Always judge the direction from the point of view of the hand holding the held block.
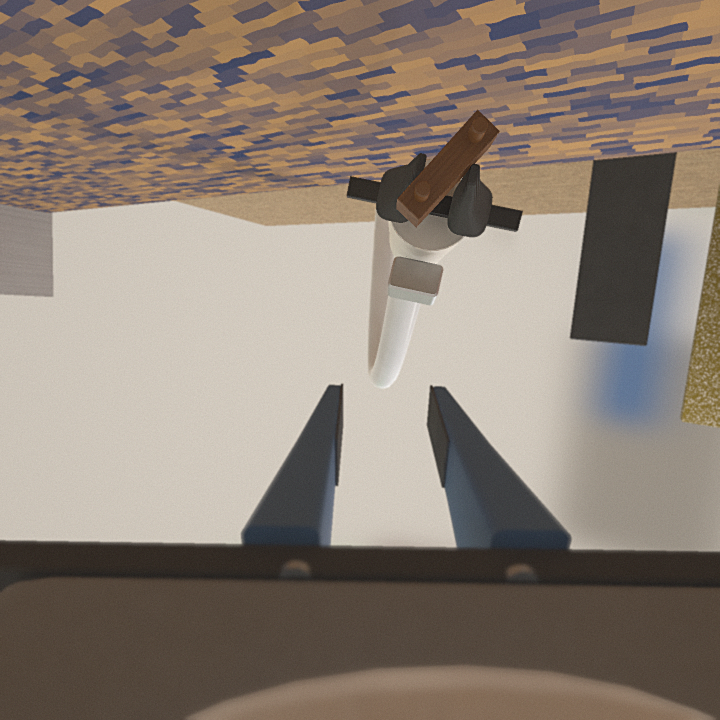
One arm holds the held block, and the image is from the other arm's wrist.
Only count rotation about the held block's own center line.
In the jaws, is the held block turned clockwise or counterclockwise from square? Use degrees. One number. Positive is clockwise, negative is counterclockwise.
-30.9

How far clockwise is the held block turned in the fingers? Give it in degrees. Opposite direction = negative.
-30.9
